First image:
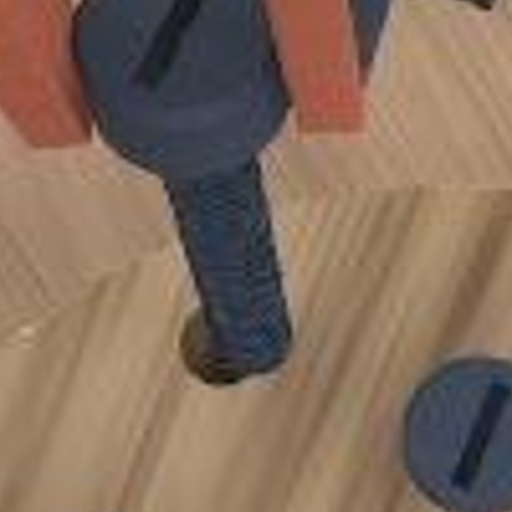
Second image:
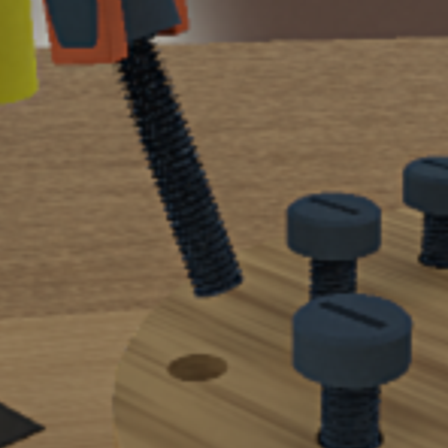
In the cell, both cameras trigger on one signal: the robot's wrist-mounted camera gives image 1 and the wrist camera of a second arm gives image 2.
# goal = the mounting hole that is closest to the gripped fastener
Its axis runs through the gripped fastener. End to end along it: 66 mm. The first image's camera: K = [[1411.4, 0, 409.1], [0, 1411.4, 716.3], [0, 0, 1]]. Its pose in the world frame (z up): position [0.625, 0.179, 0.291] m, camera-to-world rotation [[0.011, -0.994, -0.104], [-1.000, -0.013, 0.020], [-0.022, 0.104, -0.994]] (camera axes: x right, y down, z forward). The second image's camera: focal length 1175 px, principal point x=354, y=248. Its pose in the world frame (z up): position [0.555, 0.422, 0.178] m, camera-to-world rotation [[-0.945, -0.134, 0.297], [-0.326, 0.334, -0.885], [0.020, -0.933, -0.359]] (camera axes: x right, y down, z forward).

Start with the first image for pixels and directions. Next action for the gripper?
Swing the gripped fastener's back end 20° down in the image, pivoting on its tip. Shift the gripped fastener 7 mm left and 2 mm up in the image. Then slide it straight in.
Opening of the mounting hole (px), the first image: x=221, y=344
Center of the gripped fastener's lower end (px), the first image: x=253, y=343
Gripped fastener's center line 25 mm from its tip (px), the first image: x=230, y=248
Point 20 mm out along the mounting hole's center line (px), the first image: x=199, y=322
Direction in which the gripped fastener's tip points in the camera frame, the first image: [0.02, 0.24, 0.97]
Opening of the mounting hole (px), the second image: x=197, y=367
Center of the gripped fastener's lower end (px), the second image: x=220, y=288
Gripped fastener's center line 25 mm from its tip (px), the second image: x=181, y=181
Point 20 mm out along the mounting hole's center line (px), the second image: x=194, y=283
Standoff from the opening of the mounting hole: 16 mm
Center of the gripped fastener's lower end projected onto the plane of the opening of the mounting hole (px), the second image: x=221, y=355
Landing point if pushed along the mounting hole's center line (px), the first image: x=266, y=359

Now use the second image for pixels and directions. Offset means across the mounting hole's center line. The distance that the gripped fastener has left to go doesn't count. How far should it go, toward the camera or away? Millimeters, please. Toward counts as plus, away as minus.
+6 mm
